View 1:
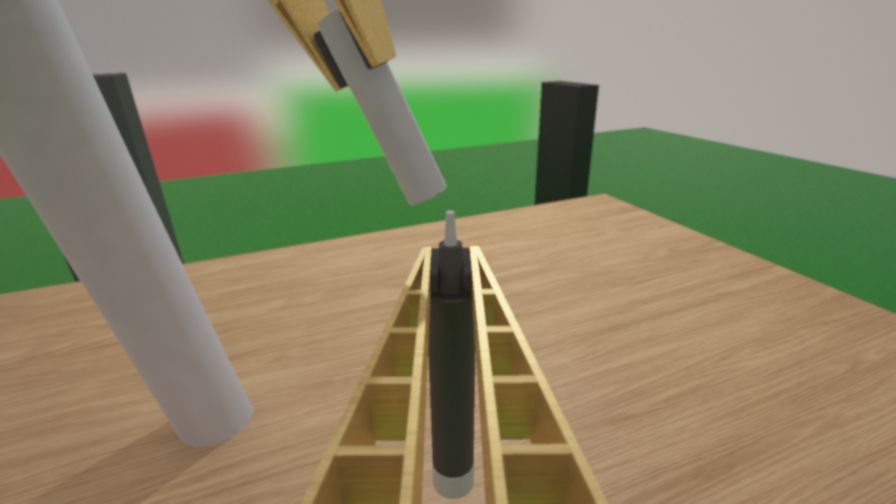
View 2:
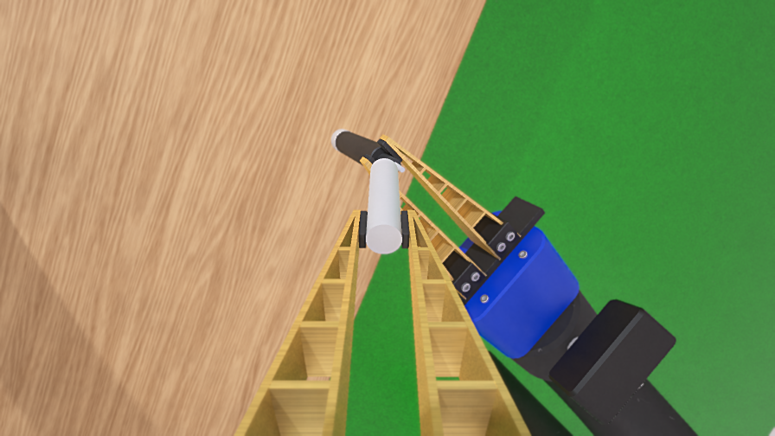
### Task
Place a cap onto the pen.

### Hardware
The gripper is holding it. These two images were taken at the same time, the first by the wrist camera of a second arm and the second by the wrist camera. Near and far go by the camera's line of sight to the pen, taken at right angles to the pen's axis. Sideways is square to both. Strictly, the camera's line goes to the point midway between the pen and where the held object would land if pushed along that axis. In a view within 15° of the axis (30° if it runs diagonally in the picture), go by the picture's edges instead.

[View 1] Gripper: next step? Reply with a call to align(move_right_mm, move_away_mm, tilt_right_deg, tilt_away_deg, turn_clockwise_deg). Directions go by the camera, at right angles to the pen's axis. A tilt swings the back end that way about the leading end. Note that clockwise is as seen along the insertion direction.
align(5.8, -7.3, 24, -5, 0)
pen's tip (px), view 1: [450, 212]
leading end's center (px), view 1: [428, 195]
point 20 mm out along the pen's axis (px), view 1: [449, 134]
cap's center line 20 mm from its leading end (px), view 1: [394, 127]
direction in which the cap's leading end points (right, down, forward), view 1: [0.43, 0.85, 0.32]
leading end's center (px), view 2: [384, 170]
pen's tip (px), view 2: [402, 169]
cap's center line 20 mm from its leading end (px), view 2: [384, 194]
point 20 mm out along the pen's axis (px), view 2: [422, 179]
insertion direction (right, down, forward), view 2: [-0.36, -0.30, 0.88]
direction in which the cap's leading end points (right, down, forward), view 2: [0.00, -0.54, 0.84]
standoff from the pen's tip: 2.4 mm
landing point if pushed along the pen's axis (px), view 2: [382, 169]
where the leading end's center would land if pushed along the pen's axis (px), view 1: [428, 203]

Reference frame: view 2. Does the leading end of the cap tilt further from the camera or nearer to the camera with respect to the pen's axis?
further

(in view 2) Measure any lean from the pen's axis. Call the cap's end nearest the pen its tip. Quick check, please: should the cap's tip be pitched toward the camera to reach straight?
Yes

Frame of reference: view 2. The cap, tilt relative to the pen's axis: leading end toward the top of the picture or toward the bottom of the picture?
up
